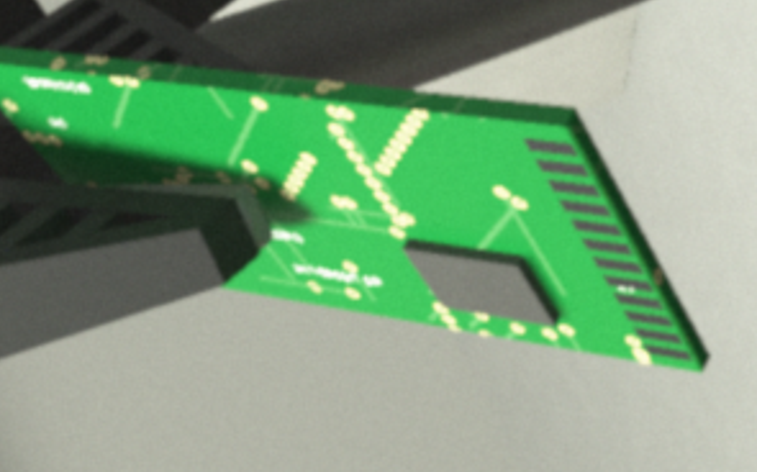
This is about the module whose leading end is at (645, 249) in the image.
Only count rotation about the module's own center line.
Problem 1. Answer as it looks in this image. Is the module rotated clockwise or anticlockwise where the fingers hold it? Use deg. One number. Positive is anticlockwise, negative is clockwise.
19

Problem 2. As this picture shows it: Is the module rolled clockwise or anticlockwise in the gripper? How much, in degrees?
19° anticlockwise

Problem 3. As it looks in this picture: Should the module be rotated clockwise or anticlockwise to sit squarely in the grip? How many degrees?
19° clockwise

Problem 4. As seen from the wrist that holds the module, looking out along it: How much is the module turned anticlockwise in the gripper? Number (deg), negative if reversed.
-19

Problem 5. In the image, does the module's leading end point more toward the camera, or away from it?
Toward
